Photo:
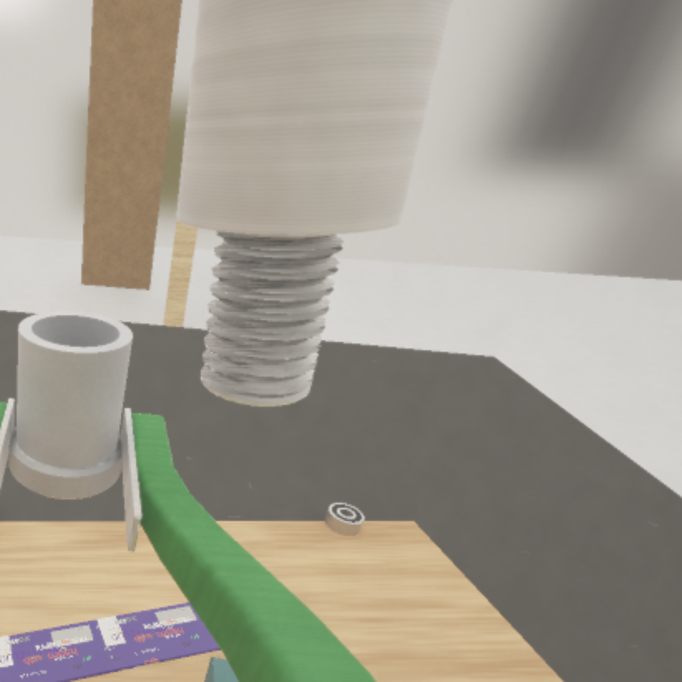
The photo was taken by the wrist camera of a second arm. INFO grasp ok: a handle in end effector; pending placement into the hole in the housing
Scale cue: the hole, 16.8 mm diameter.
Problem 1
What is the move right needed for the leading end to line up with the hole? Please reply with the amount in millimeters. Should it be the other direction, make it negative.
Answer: -30.4
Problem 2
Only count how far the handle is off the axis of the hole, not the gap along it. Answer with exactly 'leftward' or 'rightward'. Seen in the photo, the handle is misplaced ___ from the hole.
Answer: rightward
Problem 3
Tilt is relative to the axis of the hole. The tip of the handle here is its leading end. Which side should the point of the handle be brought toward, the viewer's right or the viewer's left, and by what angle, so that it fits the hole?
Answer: The viewer's left, 6°
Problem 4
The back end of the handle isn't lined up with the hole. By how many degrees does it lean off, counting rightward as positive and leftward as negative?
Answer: -6°
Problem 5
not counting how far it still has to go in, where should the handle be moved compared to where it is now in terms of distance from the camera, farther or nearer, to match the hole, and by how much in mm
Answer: farther, 16.1 mm
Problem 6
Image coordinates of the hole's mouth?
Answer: [75, 329]
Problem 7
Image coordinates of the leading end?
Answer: [253, 383]
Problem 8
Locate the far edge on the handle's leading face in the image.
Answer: [248, 364]
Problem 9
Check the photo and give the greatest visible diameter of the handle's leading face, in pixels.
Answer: 103 px
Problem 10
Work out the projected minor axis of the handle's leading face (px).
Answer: 40 px
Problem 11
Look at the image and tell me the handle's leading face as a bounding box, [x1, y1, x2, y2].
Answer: [203, 364, 306, 406]
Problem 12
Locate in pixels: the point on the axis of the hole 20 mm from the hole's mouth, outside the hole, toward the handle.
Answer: [84, 217]
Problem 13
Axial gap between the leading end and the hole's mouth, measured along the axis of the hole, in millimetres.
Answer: 1.6 mm
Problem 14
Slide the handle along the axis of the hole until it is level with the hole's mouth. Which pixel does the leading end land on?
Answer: [250, 393]
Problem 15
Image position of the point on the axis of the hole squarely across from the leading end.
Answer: [76, 321]
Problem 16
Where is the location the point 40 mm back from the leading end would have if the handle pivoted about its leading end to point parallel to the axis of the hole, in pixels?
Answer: [347, 57]
